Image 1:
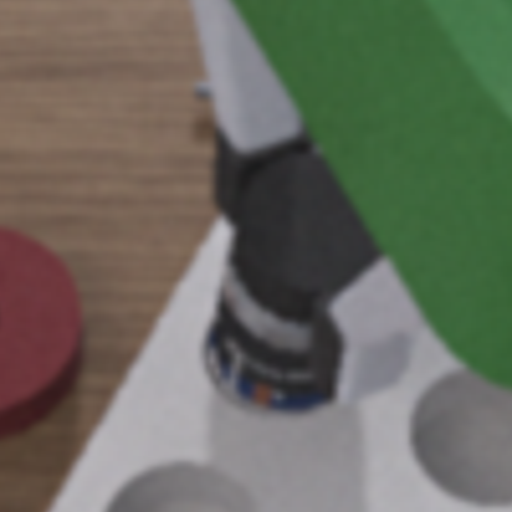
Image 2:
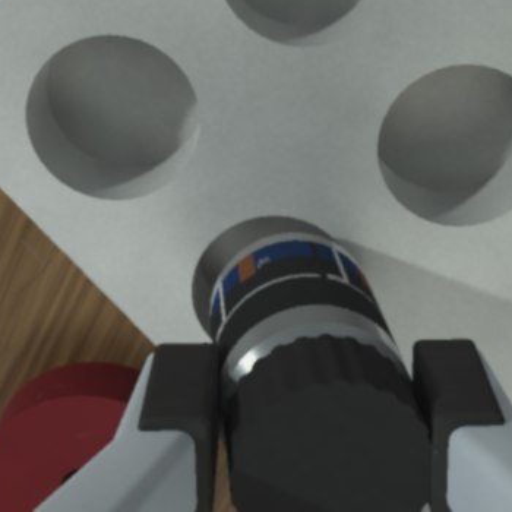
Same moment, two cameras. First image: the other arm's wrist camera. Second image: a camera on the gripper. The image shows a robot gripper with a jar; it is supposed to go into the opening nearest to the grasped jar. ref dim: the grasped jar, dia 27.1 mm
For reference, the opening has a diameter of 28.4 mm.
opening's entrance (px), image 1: (280, 349)
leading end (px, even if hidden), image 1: (282, 355)
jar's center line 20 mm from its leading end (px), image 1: (296, 304)
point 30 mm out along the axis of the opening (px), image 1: (285, 260)
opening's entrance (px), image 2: (274, 292)
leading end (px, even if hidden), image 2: (289, 303)
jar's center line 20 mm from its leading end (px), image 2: (304, 361)
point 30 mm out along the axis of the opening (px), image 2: (275, 392)
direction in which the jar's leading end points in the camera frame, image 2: [-0.10, -0.21, 0.97]
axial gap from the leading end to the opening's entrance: 2.5 mm
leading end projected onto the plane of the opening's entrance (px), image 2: (289, 296)
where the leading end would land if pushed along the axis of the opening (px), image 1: (282, 362)
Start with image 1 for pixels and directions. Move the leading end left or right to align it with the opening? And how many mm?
0.6 mm left
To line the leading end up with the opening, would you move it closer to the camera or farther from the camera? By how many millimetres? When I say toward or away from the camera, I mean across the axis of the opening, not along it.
2.7 mm farther
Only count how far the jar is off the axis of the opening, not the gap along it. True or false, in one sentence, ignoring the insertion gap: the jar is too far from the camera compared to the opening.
False, it is not too far from the camera.
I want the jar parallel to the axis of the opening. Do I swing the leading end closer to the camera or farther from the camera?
closer
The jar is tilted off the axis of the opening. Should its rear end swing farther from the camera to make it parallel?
yes
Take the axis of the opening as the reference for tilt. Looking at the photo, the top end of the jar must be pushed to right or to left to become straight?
left
